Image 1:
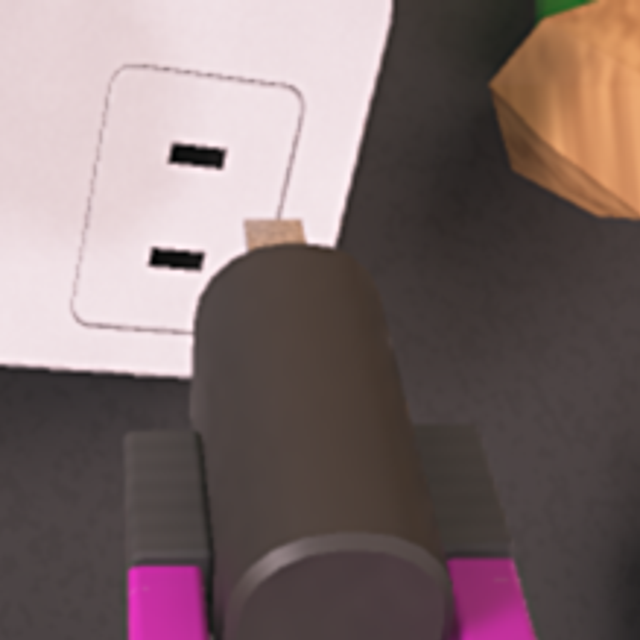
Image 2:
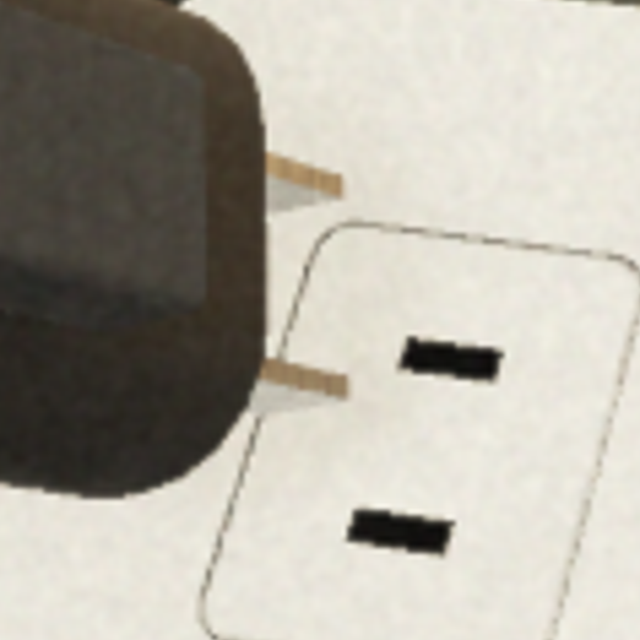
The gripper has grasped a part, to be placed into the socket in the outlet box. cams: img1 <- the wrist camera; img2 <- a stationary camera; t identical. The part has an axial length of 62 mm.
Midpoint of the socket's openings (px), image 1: (187, 208)
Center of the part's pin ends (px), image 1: (268, 274)
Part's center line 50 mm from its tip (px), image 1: (319, 575)
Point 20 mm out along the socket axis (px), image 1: (246, 259)
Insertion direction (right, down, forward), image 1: [-0.30, -0.52, 0.80]
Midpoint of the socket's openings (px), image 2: (425, 444)
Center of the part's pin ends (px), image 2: (307, 296)
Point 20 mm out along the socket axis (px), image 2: (332, 333)
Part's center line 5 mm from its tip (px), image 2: (258, 283)
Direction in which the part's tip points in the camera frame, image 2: [0.39, 0.24, 0.89]
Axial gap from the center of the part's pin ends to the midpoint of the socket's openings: 25.7 mm
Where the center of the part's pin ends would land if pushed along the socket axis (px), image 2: (430, 443)
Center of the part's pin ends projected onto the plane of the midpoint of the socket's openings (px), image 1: (189, 207)

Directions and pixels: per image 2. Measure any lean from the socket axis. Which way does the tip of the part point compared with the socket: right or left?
Right

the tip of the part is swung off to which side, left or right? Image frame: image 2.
right

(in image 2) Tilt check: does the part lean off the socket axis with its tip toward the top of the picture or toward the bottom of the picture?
Up

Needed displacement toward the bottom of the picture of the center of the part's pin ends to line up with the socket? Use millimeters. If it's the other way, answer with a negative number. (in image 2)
0.1

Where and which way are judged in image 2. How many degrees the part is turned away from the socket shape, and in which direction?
13° counterclockwise

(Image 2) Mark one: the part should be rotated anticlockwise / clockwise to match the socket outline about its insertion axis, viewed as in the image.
clockwise
